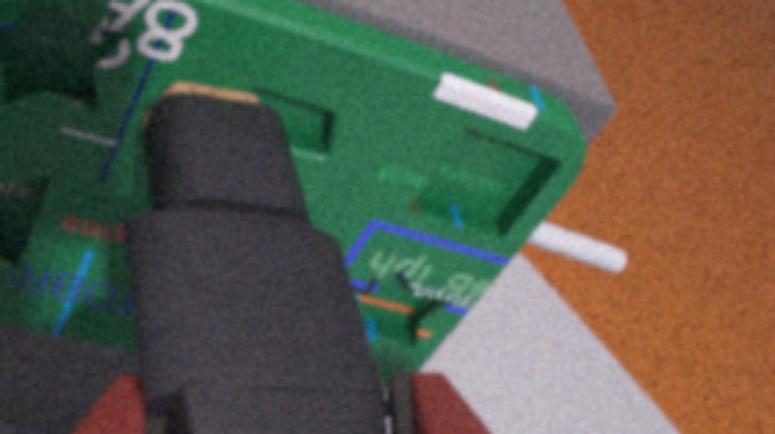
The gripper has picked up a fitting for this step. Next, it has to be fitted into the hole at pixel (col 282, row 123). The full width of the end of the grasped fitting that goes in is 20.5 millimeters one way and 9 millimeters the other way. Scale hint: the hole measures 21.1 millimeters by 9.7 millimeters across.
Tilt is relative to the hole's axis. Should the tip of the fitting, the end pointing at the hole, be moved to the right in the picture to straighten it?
Yes
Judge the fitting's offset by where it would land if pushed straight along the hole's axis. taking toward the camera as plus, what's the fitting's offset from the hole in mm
+6 mm
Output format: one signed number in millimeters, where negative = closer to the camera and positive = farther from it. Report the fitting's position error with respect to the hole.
-6
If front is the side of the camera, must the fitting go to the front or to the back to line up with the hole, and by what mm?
To the back, 6 mm.
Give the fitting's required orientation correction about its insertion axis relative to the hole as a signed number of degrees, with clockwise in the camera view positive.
3.5°
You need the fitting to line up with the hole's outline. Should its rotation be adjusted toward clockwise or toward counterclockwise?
It should be adjusted toward clockwise.
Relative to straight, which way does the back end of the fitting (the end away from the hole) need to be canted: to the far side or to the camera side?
Camera side
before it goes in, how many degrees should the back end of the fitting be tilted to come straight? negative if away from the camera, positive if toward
+3.4°
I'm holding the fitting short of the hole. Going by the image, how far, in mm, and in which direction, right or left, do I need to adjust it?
12 mm, right
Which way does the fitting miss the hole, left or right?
left
